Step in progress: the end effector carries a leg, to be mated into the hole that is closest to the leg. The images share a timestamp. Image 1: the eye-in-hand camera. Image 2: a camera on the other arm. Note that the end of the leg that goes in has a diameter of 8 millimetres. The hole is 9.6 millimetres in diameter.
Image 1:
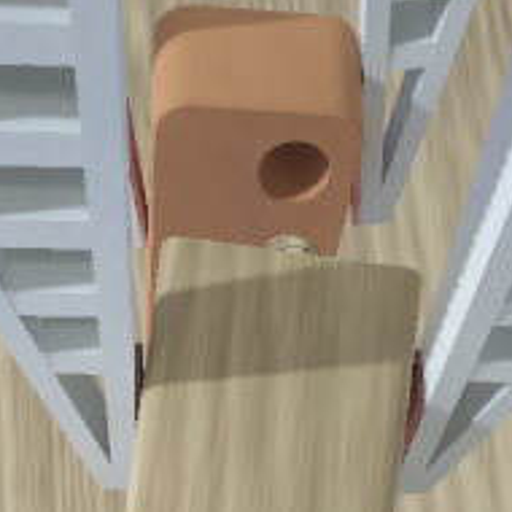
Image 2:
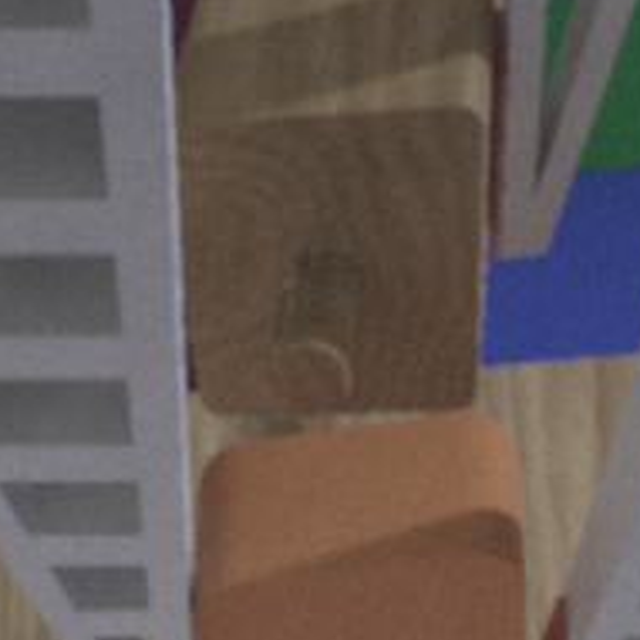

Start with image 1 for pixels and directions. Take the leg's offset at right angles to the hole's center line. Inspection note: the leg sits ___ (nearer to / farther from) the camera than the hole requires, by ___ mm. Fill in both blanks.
Nearer to, 1.7 mm
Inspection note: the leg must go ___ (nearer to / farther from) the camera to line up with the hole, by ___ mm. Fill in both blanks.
Farther from, 1.7 mm
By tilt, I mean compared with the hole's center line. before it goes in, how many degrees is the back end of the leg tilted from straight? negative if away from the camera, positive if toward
+2°
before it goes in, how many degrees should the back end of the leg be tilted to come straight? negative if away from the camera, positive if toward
-2°
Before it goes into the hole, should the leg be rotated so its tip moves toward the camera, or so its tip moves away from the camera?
It should be rotated so its tip moves toward the camera.
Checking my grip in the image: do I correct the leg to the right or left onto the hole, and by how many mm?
Right, 0.7 mm
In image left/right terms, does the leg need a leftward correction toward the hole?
No
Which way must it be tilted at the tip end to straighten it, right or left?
left
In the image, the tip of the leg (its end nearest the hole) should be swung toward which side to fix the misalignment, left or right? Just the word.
left
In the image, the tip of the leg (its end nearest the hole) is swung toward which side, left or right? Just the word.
right
